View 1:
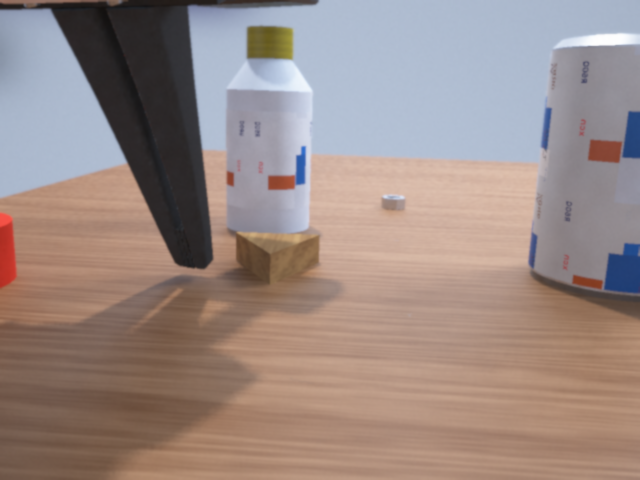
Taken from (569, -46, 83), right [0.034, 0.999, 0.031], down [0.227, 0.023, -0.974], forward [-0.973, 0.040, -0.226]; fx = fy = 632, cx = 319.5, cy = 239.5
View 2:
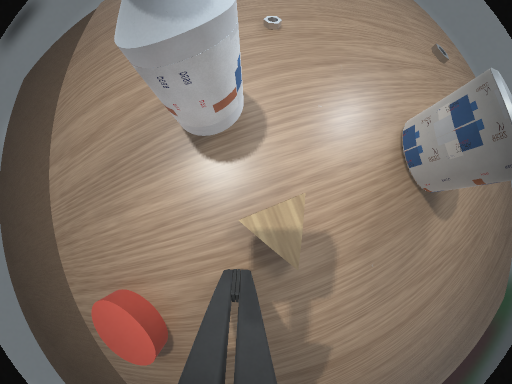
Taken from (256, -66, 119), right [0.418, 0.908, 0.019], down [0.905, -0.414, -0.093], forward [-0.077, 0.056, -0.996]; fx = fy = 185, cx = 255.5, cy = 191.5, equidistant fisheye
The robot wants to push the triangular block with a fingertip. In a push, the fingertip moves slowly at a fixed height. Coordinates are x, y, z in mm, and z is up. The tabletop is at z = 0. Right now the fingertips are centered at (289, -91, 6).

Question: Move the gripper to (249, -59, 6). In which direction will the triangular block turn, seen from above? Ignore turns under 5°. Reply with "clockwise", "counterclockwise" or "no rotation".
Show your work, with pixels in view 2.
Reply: The push goes from (237, 272) to (257, 193).
In view 2, it goes mostly up.
The center of mass is at (279, 227).
The push's line passes left of the center of mass.
Pushing up, left of the center of mass, turns it clockwise.
Answer: clockwise

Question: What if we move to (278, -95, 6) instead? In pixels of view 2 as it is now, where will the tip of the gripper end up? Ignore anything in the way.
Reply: (224, 259)

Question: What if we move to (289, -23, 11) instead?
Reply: (336, 227)
